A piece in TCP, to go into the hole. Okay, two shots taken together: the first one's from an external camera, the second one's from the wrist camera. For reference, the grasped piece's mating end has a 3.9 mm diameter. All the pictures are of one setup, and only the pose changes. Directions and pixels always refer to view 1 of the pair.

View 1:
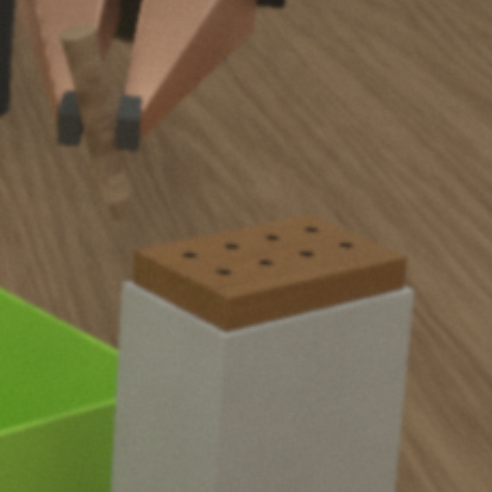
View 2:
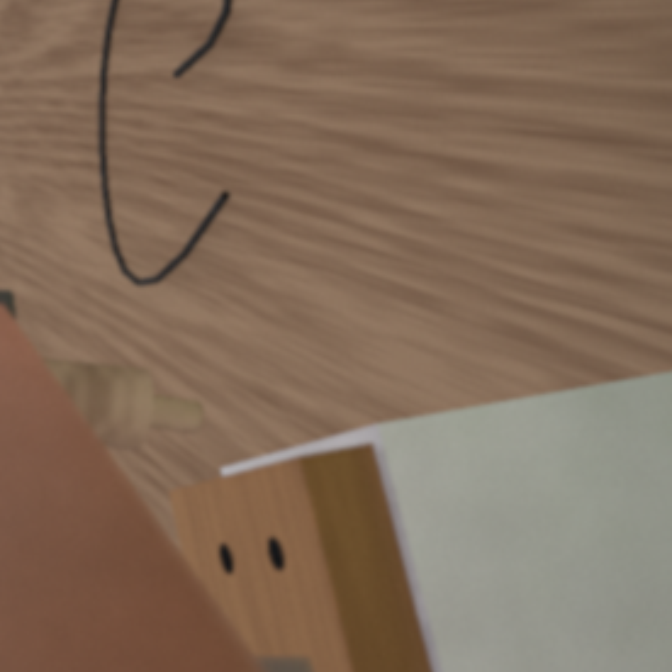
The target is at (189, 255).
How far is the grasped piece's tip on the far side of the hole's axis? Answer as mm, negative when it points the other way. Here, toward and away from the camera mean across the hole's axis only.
-3
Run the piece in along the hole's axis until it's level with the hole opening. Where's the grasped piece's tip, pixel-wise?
(117, 254)

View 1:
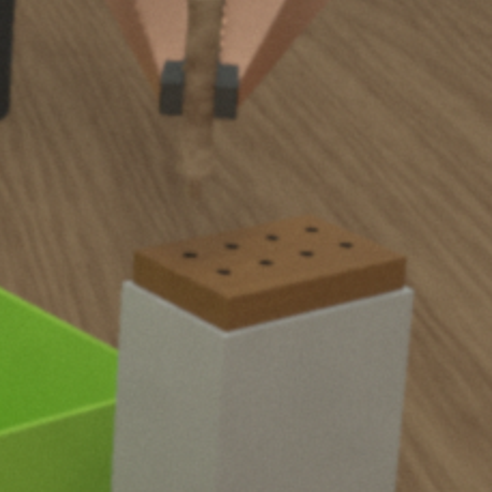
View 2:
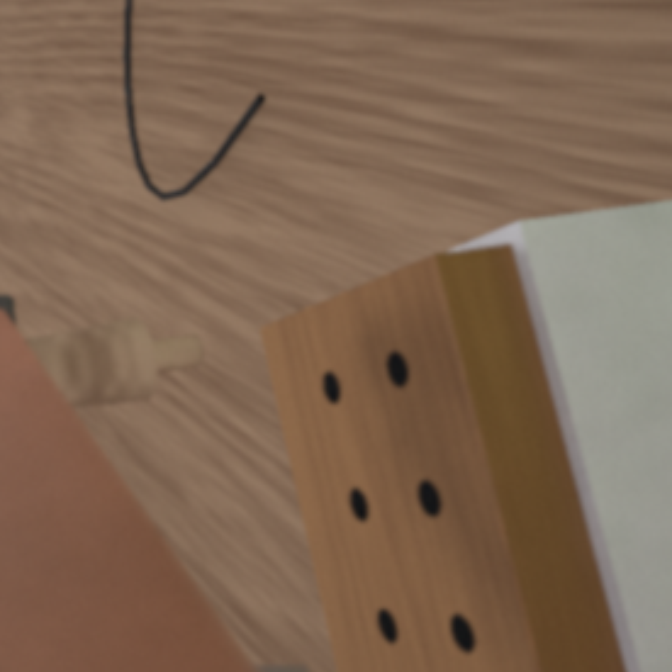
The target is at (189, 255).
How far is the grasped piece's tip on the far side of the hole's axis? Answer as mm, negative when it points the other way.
-10
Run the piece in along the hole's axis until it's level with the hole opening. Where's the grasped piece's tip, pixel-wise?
(188, 268)

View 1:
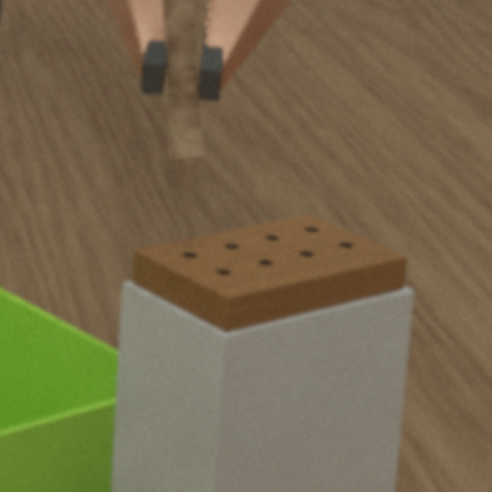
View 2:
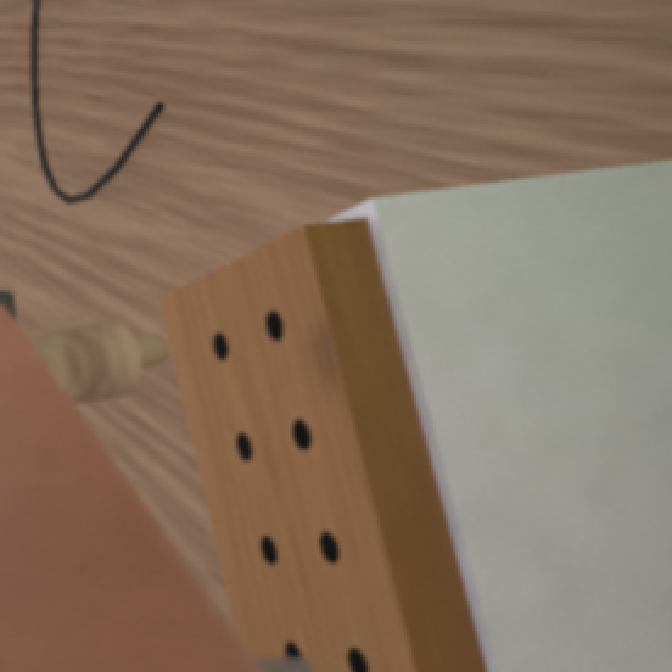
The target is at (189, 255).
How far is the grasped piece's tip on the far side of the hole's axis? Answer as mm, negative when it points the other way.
4
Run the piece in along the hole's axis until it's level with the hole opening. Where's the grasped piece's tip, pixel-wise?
(183, 250)
